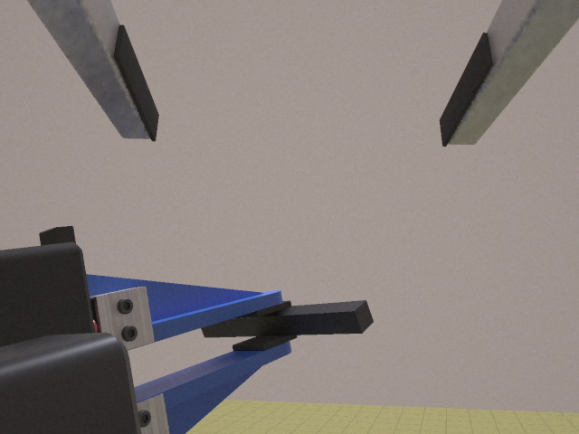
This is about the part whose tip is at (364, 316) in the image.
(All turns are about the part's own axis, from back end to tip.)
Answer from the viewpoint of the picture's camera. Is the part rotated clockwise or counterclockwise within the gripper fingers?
Counterclockwise
